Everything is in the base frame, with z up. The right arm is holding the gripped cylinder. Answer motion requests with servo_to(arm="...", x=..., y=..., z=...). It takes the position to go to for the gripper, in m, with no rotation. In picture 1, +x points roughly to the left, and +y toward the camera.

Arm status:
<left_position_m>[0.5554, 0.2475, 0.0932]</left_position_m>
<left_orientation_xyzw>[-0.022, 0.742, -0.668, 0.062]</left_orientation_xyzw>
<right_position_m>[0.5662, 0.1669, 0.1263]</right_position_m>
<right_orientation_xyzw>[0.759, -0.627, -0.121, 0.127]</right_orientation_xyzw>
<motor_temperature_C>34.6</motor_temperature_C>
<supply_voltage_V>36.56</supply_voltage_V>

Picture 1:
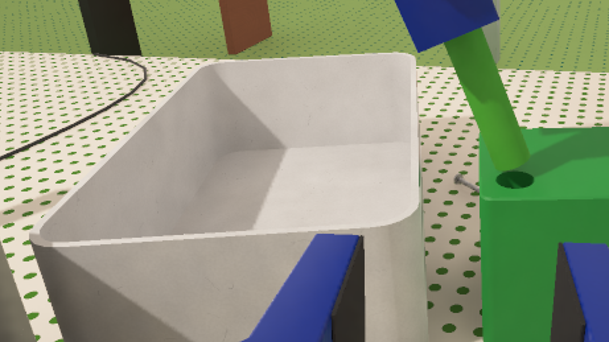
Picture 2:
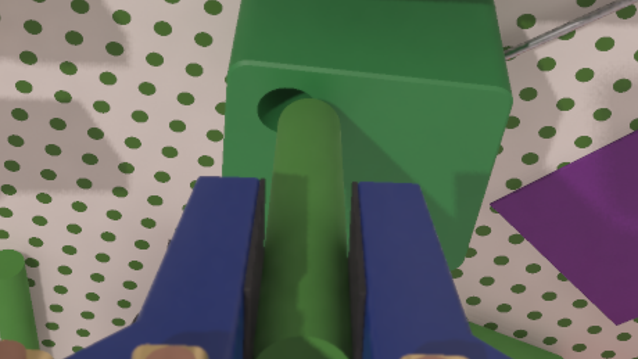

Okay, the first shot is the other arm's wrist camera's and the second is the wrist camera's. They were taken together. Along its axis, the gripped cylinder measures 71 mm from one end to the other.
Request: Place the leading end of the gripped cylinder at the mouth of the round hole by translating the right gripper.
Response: servo_to(arm="right", x=0.5652, y=0.1710, z=0.1218)
